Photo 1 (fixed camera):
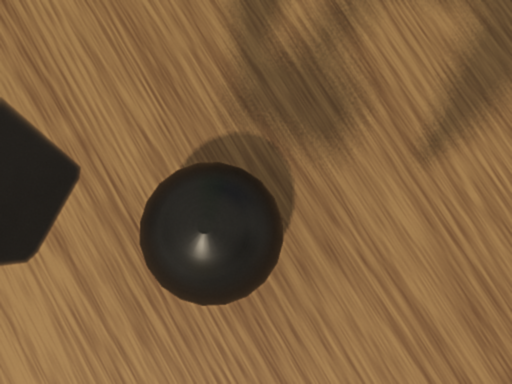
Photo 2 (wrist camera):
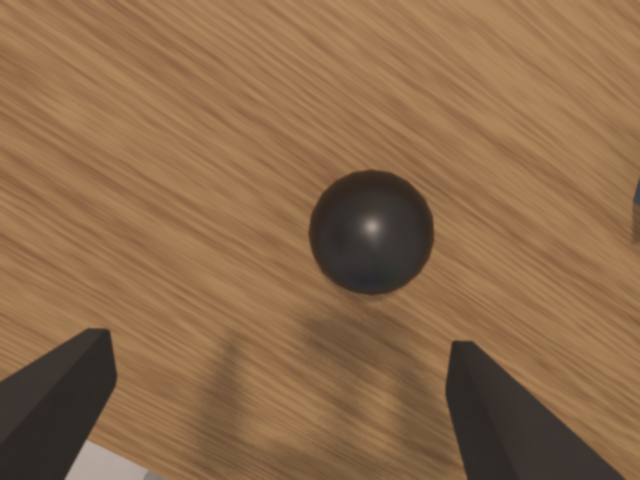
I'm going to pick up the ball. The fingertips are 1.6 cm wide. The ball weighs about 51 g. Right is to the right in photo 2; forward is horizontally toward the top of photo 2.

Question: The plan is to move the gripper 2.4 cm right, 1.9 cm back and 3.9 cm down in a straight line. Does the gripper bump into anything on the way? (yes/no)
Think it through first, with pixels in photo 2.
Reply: Path of the gripper's tip: (280, 359) to (370, 334)
Height above the table: 13.6 cm to 9.7 cm
Nothing is in the way.
Answer: no
